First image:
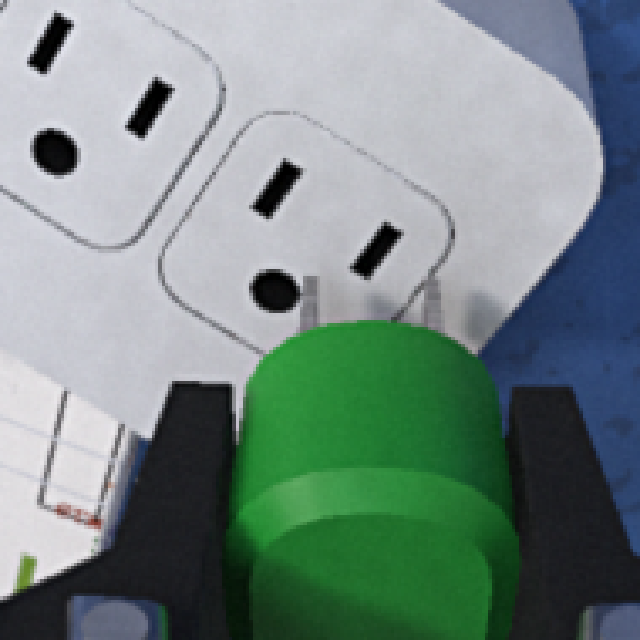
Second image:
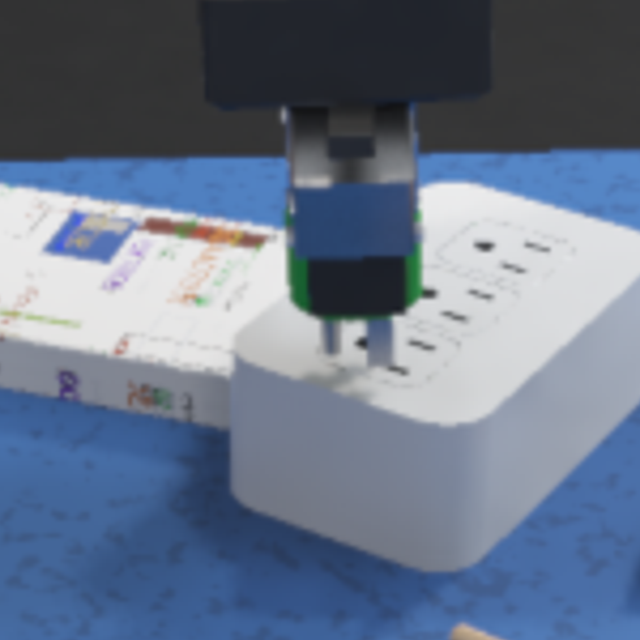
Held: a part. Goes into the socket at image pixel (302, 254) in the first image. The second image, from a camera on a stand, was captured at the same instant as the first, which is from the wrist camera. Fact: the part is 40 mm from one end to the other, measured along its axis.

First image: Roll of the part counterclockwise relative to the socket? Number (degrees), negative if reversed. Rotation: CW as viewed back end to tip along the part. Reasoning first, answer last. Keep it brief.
Across its tip, its midline runs from (303, 337) to (435, 339)
Matched to the socket, that would run from (313, 310) to (424, 365)
So it's rolled about 31° counterclockwise
Answer: 31
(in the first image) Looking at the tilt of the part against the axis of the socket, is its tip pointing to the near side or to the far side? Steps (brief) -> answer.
If it were straight, the part would be seen about 33° from end-on
It's seen about 36° from end-on
Its back end leans 36 - 33 = 3° to the far side, so its tip points to the near side
Answer: near side
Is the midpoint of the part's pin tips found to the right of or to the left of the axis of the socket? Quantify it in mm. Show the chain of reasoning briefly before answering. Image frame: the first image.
Tip at (369, 338), socket at (302, 254)
Gap along the axis ≈ 4.5 mm
Pushed straight in, it lands at (373, 317)
Its miss has a component of 85.4 px right
Scale that way ≈ 9.08 px/mm
Offset = 85.4 / 9.08 = 9.4 mm
Answer: right, 9.4 mm
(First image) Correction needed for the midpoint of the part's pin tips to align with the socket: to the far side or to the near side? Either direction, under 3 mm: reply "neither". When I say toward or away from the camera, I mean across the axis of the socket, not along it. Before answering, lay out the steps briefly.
The first image: tip at (369, 338), socket at (302, 254)
The second image: tip at (357, 350), socket at (388, 350)
Let g be the gap along the axis, d the offset away from the first image's camera, and s the offset to the right in the first image
s ≈ 9.4 mm
In the first image it looks 6.4 mm out along the axis: 0.5 g + 0.87 d - 0.06 s = 6.4
In the second image it looks -0.4 mm out along the axis: 0.86 g + 0.08 d - 0.5 s = -0.4
Solving: g = 4.5 mm, d = 5.4 mm
Answer: near side
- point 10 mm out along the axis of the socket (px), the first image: (286, 300)
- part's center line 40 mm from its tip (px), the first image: (369, 619)
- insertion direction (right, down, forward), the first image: [0.12, -0.28, 0.95]
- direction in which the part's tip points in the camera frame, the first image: [0.01, -0.35, 0.94]
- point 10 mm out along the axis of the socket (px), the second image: (390, 313)
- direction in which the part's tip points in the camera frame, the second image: [0.10, 0.82, 0.56]
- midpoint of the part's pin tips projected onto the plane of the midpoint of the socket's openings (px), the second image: (357, 367)
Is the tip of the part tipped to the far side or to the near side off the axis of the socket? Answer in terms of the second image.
far side
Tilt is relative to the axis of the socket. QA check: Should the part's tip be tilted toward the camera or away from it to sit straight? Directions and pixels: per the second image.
The tip should be tilted 6° toward the camera.
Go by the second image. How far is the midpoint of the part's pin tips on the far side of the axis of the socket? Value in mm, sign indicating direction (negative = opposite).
-8.4
